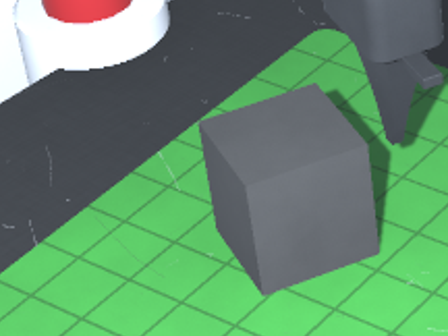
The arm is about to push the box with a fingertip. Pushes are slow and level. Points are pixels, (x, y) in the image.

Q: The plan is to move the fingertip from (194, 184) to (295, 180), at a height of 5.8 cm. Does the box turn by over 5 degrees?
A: Yes.

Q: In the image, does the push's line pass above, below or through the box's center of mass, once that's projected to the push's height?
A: Below it

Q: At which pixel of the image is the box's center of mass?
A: (289, 188)

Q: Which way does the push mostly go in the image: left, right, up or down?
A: right
